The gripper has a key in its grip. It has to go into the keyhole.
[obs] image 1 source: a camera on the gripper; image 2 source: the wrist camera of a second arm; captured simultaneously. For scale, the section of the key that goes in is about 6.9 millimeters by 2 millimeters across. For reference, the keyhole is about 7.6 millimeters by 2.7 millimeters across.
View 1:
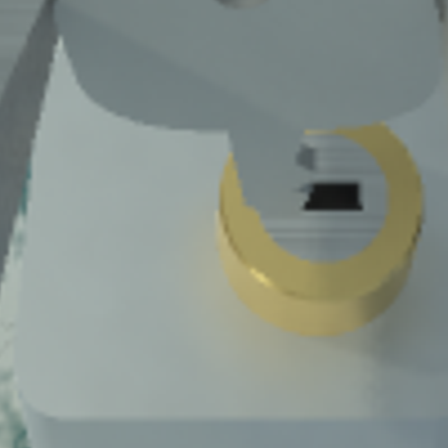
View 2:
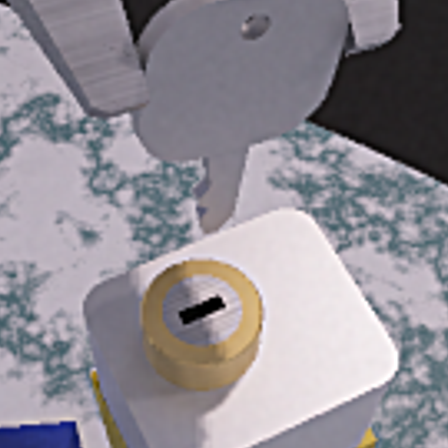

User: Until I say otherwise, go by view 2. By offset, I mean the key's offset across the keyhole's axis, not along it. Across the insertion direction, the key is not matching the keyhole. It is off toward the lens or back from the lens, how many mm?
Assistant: Back from the lens, 7.4 mm.
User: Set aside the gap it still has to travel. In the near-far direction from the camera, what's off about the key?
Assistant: It's too far from the camera.
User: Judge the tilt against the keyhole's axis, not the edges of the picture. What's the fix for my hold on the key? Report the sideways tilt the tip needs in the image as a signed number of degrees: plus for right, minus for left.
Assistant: 6°
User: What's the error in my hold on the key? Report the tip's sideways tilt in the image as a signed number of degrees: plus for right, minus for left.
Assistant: -6°
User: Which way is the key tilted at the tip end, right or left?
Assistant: Left
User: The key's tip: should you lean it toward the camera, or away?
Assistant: away
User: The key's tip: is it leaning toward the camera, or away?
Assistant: toward
